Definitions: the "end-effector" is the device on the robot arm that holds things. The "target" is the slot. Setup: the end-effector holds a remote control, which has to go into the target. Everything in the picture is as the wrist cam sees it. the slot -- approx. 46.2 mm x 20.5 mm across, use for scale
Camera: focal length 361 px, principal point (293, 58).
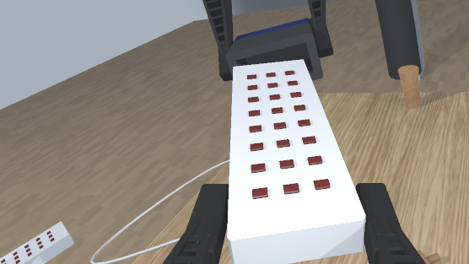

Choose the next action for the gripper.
Swing the remote control's back end 8° left and 4° closer to the camera, pivoting on its leading end. Roll it 11° counterclockwise, as seen from its back end. Shift the remote control 2.5 mm right. Then slide it straight in.
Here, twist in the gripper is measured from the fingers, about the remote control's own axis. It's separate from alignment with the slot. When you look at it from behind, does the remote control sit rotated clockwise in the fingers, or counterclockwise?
counterclockwise
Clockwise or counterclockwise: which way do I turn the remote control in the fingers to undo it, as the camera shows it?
clockwise
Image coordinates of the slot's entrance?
(274, 66)
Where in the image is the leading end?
(269, 74)
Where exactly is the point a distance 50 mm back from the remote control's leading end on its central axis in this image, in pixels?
(277, 121)
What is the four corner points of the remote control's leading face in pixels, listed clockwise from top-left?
(234, 67), (301, 60), (302, 80), (237, 87)
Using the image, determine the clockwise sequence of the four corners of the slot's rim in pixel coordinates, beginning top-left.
(235, 60), (306, 42), (313, 72), (245, 89)
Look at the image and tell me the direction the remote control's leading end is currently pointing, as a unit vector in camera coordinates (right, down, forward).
[-0.14, -0.40, 0.91]
